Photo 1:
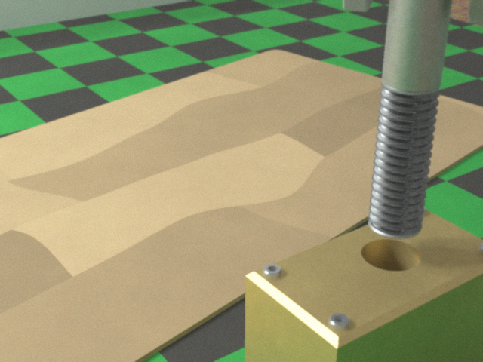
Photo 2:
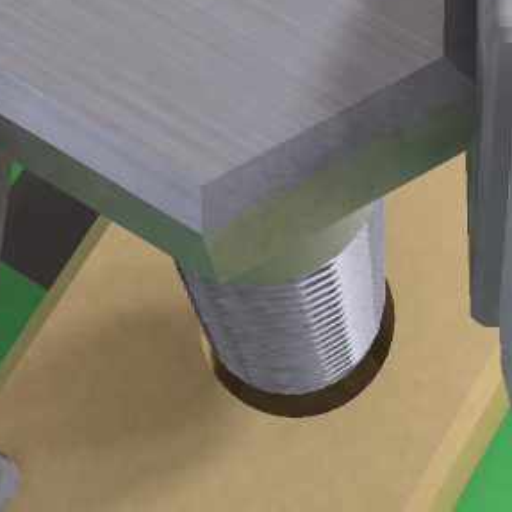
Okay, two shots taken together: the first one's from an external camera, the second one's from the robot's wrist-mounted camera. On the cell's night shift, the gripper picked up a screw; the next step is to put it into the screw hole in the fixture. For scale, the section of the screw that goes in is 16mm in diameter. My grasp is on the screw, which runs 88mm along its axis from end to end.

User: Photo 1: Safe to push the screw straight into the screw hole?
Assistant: Not yet. Shift the screw 0.7 mm toward the viewer. Then slide it straight in.
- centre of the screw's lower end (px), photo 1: [394, 226]
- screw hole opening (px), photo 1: [390, 254]
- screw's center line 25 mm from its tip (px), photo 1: [403, 149]
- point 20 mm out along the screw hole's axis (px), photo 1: [397, 196]
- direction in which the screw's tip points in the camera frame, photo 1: [-0.01, 0.89, 0.46]
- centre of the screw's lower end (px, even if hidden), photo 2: [292, 303]
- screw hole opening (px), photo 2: [297, 317]
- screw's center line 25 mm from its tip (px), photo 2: [278, 235]
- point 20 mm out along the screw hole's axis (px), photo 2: [287, 268]
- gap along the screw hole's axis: 9.5 mm
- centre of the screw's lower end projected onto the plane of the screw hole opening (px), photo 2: [296, 325]
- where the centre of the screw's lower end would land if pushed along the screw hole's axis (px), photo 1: [391, 253]

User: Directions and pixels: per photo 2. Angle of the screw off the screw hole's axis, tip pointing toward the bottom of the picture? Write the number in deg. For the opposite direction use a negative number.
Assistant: 0

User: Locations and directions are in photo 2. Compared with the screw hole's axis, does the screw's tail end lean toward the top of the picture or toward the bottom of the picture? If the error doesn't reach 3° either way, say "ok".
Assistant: ok
